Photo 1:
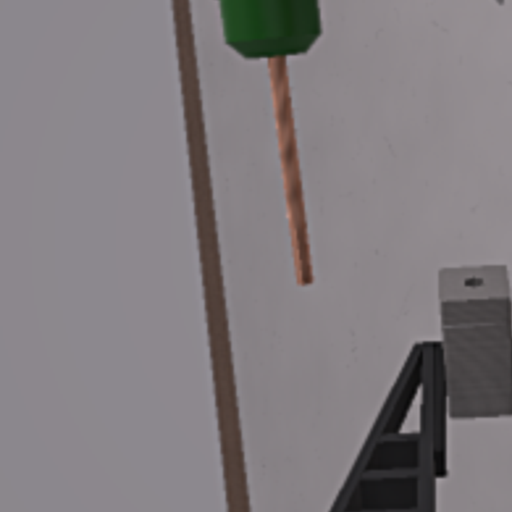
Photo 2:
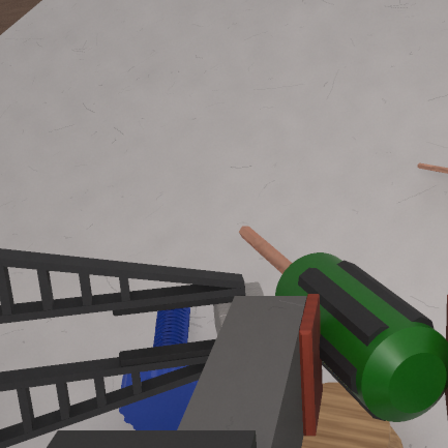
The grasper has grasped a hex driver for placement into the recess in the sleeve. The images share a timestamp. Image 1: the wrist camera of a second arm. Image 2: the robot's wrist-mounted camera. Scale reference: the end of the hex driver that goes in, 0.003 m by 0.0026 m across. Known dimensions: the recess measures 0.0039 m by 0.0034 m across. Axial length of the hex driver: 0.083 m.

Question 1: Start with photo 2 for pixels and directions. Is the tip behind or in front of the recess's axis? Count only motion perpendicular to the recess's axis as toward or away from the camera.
In front
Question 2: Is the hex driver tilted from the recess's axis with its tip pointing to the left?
Yes
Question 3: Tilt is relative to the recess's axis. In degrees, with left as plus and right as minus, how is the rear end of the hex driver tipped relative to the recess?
-11°
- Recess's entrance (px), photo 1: [473, 282]
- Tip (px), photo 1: [305, 283]
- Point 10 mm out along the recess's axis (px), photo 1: [470, 229]
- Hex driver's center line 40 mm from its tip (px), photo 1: [275, 50]
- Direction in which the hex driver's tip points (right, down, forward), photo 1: [0.09, 0.97, 0.23]
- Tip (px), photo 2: [244, 231]
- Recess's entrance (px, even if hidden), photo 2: [249, 343]
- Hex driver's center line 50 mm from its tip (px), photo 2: [331, 307]
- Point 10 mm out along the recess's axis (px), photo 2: [254, 362]
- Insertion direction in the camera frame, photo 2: [-0.28, -0.36, 0.89]
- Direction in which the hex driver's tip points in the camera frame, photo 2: [-0.46, -0.32, 0.83]
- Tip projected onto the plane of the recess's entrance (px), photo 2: [244, 229]
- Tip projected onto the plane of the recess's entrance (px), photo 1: [306, 291]
